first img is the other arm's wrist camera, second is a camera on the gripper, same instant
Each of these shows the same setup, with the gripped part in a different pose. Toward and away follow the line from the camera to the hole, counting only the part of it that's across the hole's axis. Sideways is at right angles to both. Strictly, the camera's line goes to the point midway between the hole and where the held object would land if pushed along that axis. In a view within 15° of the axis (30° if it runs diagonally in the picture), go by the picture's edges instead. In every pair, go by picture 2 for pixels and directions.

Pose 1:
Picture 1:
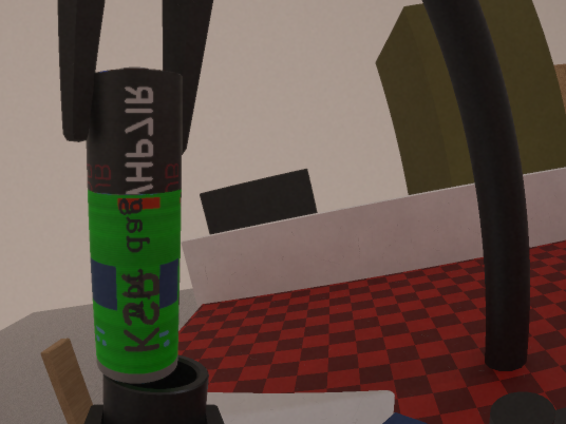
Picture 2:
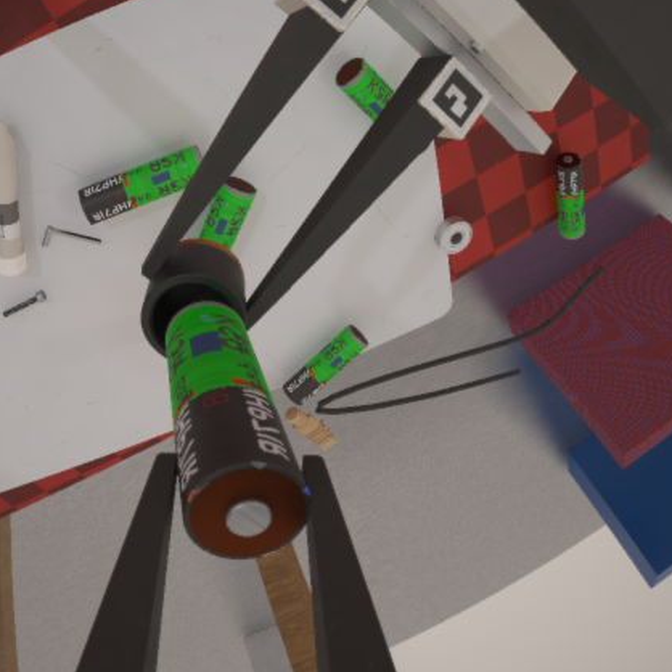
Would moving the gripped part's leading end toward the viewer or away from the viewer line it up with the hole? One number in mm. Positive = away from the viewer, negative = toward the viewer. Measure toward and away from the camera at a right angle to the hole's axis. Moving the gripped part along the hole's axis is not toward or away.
-3
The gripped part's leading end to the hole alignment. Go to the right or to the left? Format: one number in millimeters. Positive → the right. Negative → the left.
-4
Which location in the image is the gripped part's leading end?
[206, 338]
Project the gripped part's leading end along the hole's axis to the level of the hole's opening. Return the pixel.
[206, 334]

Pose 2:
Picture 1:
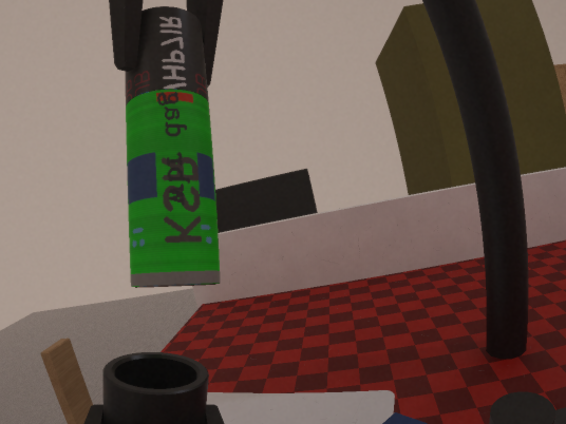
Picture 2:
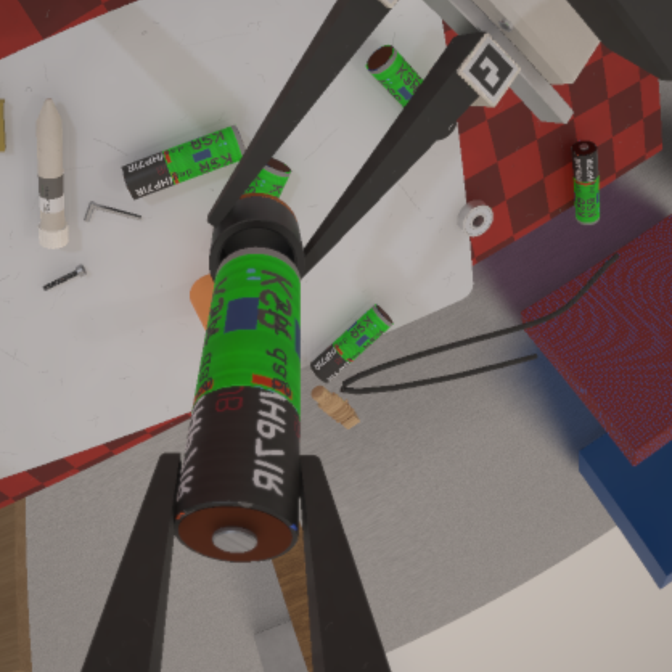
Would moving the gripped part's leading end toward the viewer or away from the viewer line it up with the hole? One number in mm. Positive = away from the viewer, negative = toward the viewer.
6
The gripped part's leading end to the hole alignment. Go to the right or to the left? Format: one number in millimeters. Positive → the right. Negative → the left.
0
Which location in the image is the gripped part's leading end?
[258, 281]
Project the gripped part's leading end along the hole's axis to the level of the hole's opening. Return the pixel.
[257, 245]

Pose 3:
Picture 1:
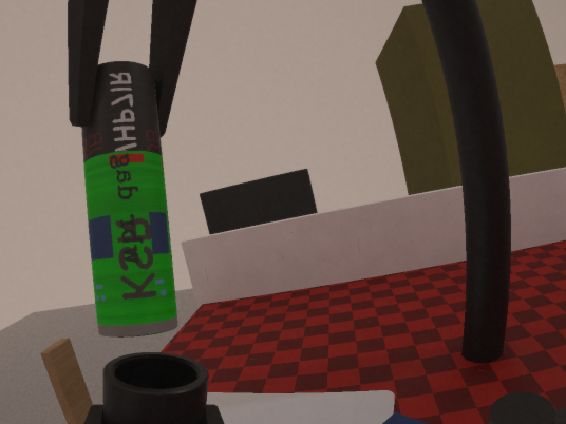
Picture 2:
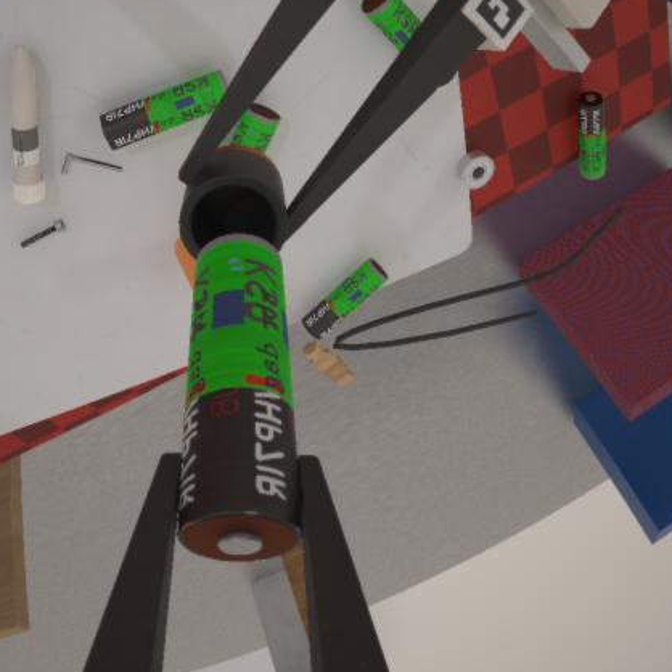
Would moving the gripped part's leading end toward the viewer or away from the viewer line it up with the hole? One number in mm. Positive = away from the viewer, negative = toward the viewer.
-6
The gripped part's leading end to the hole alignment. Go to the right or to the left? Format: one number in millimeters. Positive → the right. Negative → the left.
-2
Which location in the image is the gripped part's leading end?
[239, 267]
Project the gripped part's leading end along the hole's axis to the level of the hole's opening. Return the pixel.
[239, 248]

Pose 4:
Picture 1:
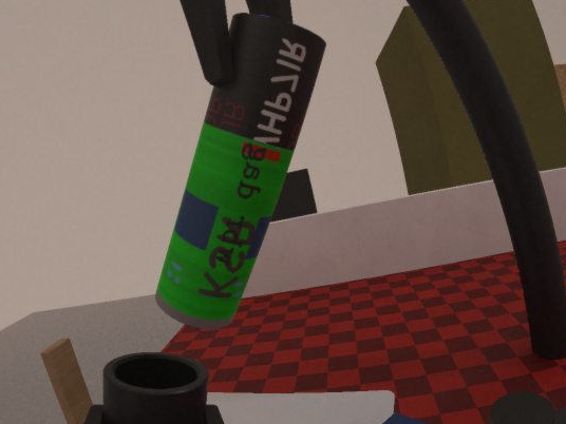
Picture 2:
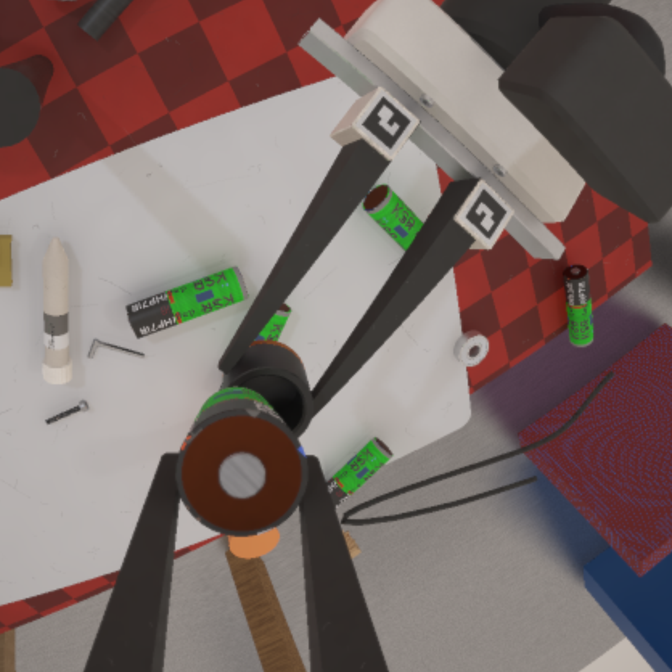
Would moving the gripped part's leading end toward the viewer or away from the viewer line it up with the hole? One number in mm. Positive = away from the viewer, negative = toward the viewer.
4
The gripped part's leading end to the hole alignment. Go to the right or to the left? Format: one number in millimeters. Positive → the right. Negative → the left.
9
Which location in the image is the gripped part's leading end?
[236, 425]
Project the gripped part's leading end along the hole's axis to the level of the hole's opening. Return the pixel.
[236, 399]

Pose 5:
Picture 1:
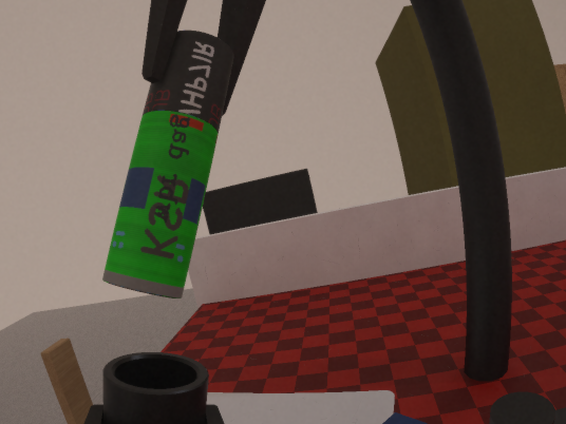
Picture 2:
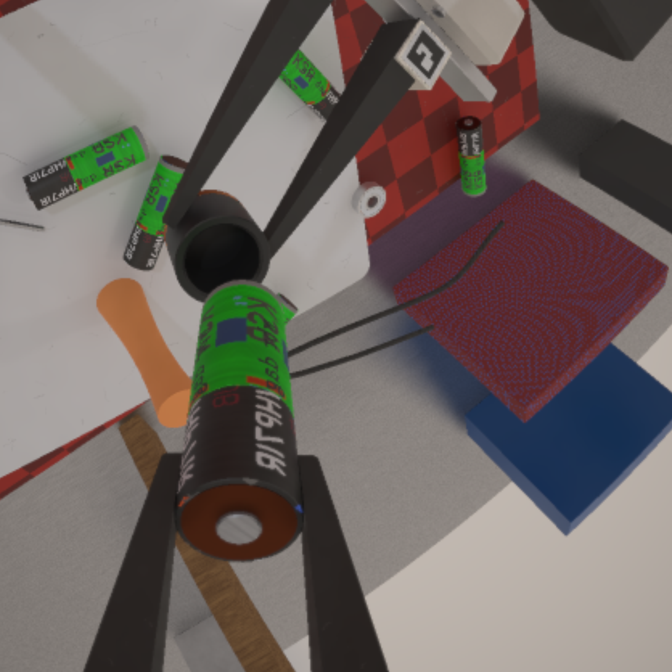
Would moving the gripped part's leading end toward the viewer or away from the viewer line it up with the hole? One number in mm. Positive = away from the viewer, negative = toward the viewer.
-6
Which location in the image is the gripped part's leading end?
[242, 316]
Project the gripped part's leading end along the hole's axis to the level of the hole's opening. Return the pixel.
[225, 282]
